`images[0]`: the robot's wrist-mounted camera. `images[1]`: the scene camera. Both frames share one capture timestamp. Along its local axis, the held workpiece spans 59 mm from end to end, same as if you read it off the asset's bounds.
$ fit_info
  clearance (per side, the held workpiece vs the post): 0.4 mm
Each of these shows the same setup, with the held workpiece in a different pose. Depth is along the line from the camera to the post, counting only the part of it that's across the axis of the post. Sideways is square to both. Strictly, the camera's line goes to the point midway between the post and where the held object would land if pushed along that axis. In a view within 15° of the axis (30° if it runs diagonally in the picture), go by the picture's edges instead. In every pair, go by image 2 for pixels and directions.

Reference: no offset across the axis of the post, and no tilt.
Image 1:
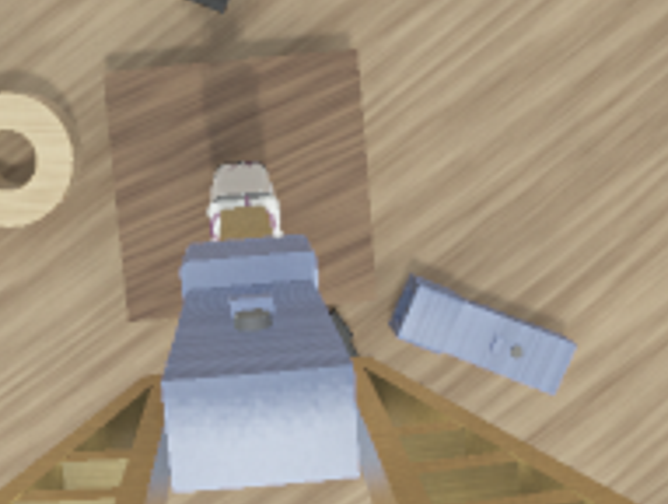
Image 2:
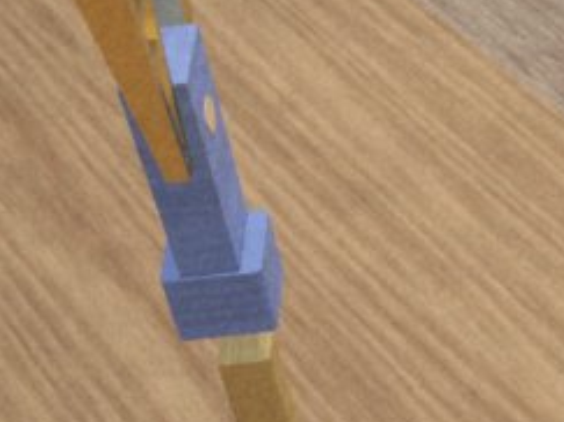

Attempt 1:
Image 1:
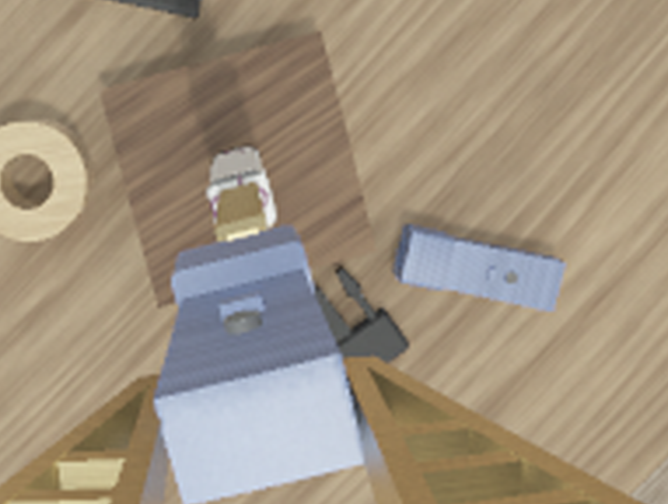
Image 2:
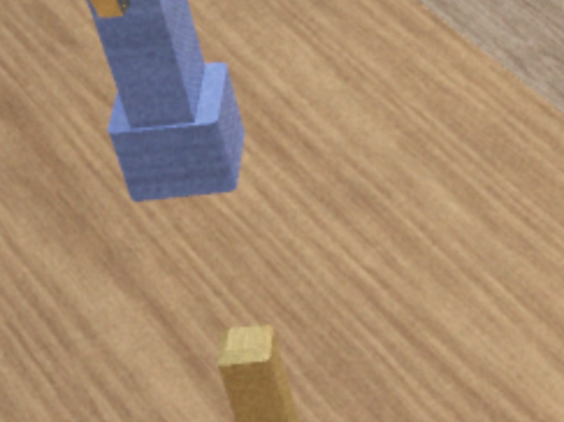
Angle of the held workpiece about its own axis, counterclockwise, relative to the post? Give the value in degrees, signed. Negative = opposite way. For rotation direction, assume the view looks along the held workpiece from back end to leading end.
0.0
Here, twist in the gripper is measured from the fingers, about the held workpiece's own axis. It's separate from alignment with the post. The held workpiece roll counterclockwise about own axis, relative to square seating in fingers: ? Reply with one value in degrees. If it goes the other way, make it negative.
9.5
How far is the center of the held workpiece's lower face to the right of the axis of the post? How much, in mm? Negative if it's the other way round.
-0.3
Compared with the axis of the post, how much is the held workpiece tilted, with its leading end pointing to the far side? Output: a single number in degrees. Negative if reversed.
0.0
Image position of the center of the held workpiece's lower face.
(189, 165)
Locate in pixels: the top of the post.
(243, 337)
